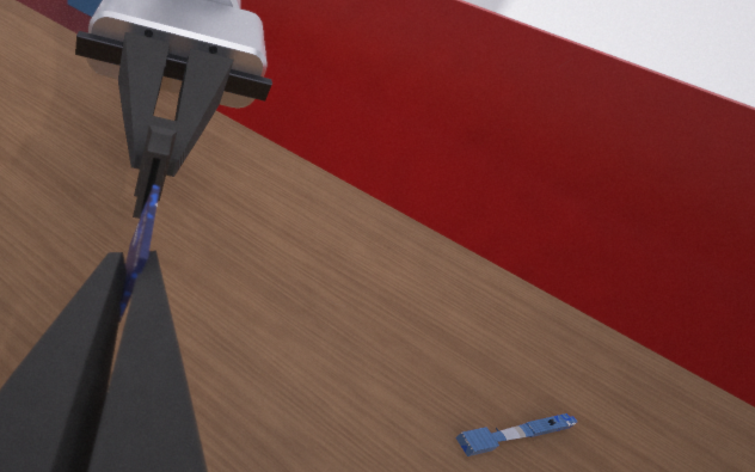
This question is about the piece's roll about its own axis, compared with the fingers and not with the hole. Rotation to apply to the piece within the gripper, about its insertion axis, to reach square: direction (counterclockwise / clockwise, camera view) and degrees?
counterclockwise, 25°
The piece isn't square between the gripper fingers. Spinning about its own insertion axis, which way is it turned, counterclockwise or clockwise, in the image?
clockwise
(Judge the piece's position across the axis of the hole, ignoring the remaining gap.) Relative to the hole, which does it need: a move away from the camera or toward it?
away
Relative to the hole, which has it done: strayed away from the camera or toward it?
toward
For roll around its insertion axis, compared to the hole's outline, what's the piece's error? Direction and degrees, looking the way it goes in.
Clockwise 7°
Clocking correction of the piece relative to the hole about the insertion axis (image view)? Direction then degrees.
CCW 7 deg
